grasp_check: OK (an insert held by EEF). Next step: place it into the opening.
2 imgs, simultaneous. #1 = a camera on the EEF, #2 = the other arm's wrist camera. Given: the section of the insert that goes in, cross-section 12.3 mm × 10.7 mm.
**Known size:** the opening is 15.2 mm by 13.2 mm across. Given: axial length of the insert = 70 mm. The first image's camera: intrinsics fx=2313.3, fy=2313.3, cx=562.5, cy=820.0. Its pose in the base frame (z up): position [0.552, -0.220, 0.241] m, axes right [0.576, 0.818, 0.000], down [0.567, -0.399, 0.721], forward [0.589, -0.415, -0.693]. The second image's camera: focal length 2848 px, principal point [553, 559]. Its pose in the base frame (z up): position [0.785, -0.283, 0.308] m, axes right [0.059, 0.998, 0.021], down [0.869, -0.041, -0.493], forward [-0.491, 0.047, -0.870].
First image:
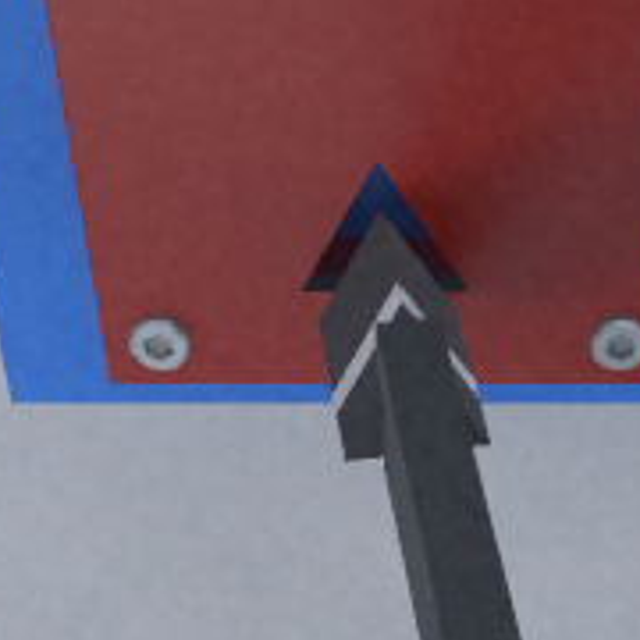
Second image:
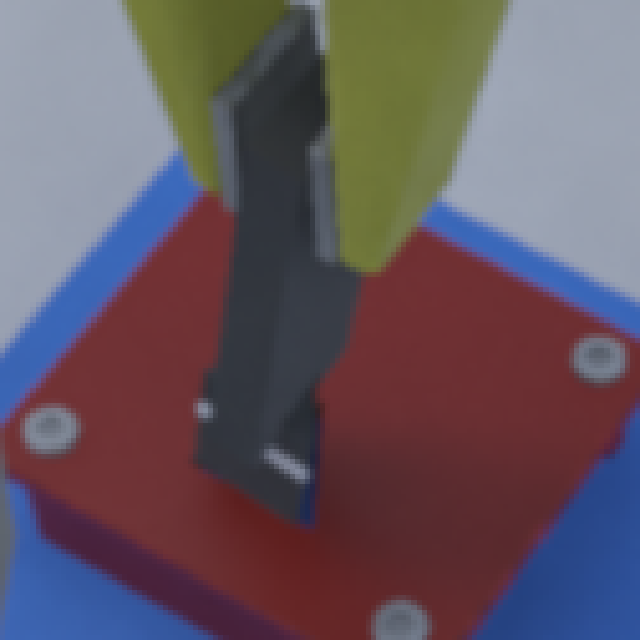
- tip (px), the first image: [384, 277]
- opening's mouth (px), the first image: [382, 248]
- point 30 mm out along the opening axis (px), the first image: [362, 457]
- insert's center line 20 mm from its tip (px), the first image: [415, 414]
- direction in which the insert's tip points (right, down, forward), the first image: [-0.18, -0.72, 0.66]
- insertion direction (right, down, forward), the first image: [0.00, -0.72, 0.69]
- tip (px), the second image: [264, 469]
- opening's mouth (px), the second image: [275, 464]
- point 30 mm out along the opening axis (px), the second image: [254, 293]
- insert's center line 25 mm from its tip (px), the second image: [284, 357]
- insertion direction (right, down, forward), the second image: [-0.02, 0.49, 0.87]
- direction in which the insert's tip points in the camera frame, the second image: [-0.16, 0.38, 0.91]
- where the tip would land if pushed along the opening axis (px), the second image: [265, 477]
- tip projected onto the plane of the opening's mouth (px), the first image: [385, 266]

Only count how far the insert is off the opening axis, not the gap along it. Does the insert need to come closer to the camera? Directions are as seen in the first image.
Yes.

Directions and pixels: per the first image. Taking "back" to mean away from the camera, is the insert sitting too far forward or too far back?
too far back
